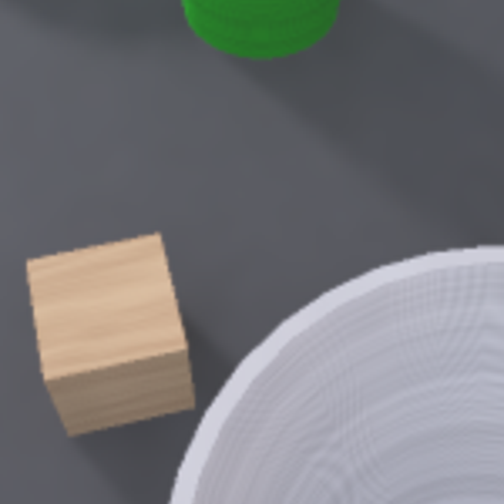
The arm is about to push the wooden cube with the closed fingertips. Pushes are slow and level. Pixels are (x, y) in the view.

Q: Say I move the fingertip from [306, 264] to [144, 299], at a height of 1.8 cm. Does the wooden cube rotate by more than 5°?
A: Yes
